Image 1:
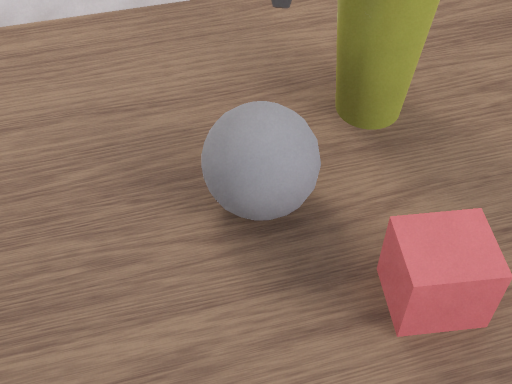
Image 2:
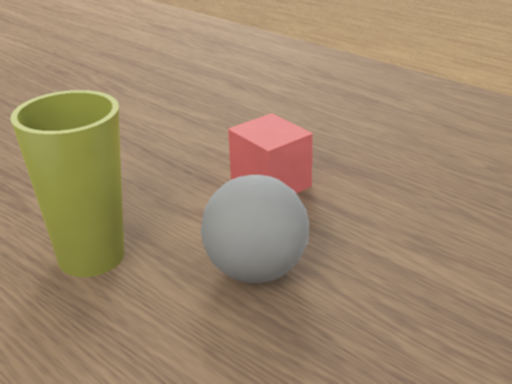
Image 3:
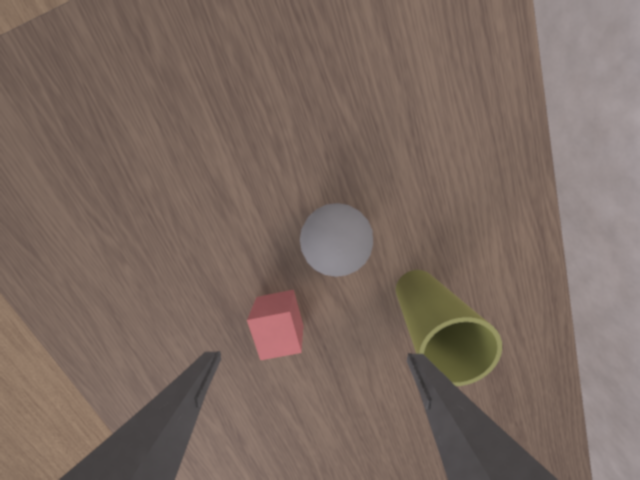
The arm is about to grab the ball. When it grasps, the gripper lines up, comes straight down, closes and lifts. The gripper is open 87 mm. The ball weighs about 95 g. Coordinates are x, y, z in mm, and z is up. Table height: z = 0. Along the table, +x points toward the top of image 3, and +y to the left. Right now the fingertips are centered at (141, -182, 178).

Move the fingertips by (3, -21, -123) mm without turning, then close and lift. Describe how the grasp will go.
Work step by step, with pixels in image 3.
Open fingertips: (289, 254) and (390, 256)
Their height above the table: 55 mm
Way in: clear.
The fingers overlap it by 12 mm from their tips.
They meet a corner or a slope.
That's too steep for friction to hold.
Answer: It slips out of the fingers as they lift.
